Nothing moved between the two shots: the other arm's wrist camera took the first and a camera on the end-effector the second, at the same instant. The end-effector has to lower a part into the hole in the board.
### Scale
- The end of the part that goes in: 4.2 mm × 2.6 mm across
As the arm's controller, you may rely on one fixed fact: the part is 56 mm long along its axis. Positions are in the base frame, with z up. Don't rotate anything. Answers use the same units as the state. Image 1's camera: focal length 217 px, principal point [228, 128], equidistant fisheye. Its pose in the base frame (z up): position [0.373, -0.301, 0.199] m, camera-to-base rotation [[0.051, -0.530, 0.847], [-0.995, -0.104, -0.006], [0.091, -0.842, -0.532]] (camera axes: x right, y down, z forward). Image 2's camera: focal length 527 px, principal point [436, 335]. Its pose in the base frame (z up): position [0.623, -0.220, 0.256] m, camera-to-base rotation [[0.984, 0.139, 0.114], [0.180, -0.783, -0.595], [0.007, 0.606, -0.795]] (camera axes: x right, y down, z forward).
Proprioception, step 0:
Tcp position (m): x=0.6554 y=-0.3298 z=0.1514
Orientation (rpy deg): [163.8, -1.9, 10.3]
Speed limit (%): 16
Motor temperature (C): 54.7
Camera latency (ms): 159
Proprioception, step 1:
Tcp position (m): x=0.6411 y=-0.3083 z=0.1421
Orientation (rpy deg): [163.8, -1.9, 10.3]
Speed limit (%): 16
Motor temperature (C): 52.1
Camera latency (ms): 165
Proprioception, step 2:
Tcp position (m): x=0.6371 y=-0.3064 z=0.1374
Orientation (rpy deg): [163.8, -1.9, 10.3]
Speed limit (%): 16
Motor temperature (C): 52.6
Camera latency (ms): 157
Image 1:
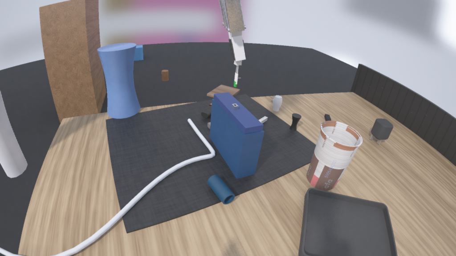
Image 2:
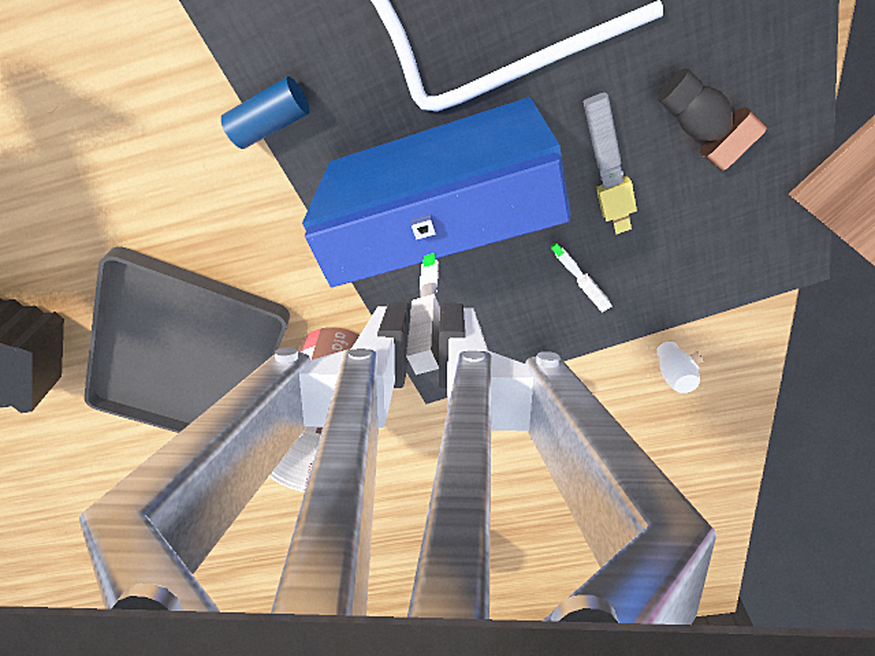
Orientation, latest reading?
[163.8, -1.9, 10.3]
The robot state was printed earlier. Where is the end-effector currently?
x=0.6371 y=-0.3064 z=0.1374
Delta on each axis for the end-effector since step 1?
x=-0.0040 y=0.0019 z=-0.0047
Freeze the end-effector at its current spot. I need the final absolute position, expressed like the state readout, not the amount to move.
x=0.6371 y=-0.3064 z=0.1374
